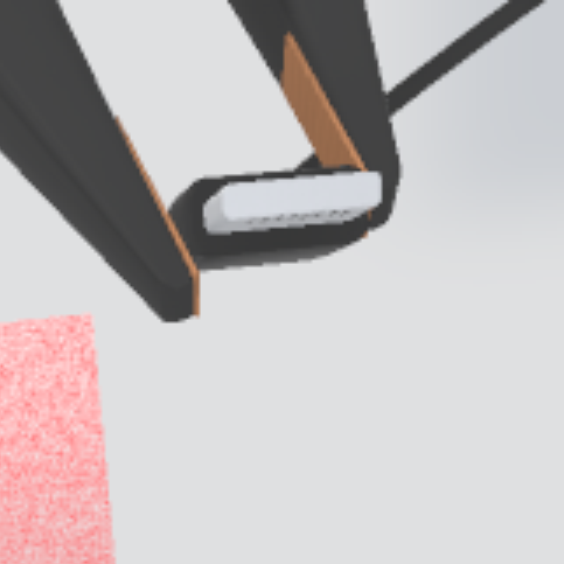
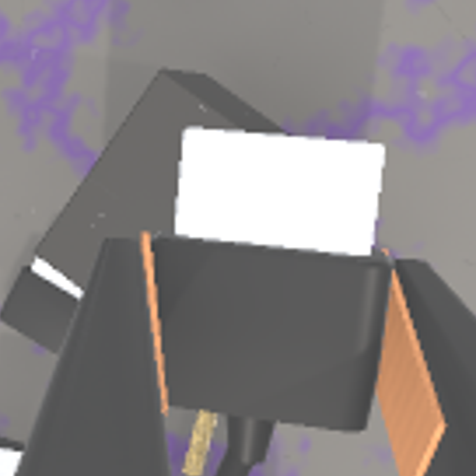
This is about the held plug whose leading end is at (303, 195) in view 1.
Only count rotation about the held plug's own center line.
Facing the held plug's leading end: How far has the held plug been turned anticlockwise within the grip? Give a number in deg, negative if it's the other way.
-18
